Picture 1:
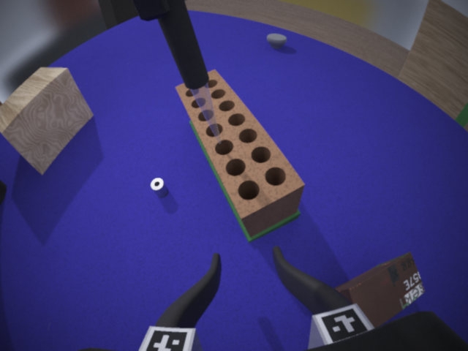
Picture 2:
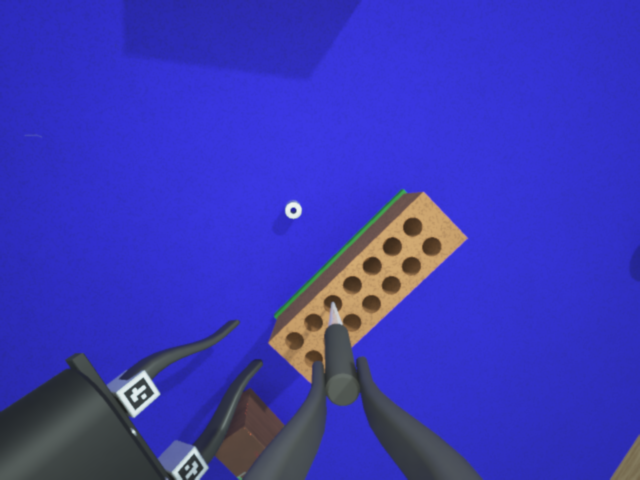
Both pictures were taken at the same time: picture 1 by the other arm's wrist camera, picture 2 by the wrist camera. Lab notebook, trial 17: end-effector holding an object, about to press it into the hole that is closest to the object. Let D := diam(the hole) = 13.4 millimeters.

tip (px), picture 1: (219, 142)
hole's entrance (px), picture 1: (224, 147)
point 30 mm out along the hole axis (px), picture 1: (213, 118)
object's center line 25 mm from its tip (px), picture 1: (210, 118)
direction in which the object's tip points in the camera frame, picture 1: [0.17, 0.47, 0.87]
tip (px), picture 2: (332, 303)
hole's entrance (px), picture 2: (332, 304)
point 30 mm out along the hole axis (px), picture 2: (334, 319)
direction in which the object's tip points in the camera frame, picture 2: [0.00, -0.12, 0.99]
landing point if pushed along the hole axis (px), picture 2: (332, 301)
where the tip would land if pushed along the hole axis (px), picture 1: (221, 146)

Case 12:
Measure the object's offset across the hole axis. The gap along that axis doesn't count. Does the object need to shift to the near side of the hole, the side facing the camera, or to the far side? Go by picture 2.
far

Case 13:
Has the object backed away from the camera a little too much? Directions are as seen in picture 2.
No
